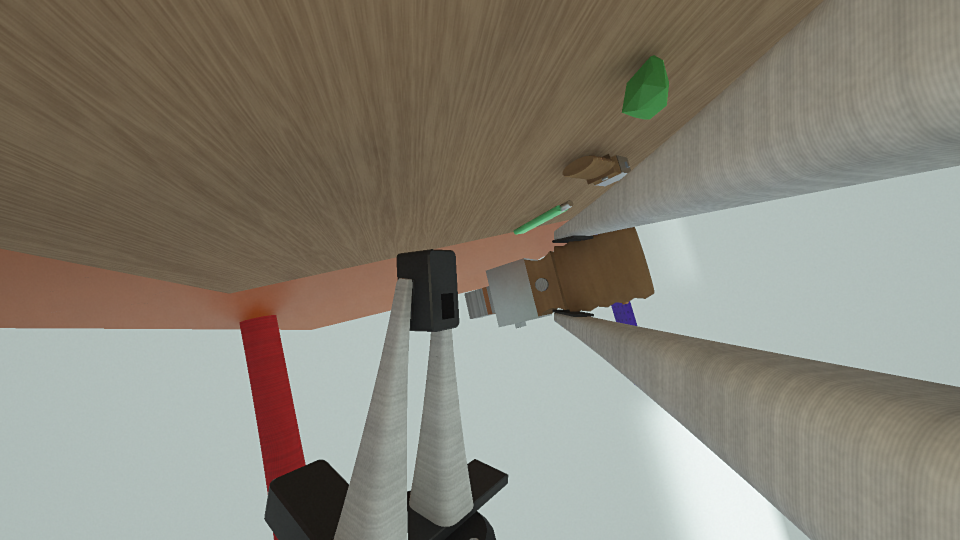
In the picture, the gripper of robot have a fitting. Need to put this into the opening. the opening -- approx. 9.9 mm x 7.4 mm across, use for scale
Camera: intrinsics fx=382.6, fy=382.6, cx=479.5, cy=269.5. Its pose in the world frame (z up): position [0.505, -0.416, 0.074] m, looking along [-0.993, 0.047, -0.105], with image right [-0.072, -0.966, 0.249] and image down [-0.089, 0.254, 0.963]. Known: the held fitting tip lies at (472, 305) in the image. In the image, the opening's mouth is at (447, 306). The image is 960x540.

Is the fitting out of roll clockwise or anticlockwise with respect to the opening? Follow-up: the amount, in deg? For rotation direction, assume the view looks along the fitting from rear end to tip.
1° clockwise
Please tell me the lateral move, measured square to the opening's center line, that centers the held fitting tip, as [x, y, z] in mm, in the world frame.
[0.0, 0.0, -0.1]
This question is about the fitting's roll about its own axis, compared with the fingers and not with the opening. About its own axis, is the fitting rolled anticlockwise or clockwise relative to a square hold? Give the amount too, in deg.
1° clockwise
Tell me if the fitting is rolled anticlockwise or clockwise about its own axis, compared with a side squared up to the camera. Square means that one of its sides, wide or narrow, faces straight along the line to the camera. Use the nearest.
clockwise
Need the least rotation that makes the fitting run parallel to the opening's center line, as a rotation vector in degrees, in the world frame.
[-11, -5, 5]
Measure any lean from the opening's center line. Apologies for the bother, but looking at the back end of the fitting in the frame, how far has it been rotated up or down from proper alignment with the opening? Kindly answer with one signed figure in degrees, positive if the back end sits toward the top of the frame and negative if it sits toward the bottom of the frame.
+13°
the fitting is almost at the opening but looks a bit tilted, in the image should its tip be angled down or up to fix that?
its tip should be angled up.
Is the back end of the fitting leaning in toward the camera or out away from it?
away
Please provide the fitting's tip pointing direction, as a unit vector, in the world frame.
[-0.45, 0.89, 0.01]
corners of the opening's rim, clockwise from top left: (440, 293), (453, 292), (454, 317), (442, 319)
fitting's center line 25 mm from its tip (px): (531, 289)
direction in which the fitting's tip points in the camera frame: [-0.83, 0.28, 0.49]
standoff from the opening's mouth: 11.9 mm
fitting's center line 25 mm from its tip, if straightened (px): (531, 305)
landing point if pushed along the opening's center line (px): (447, 306)
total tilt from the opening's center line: 13°
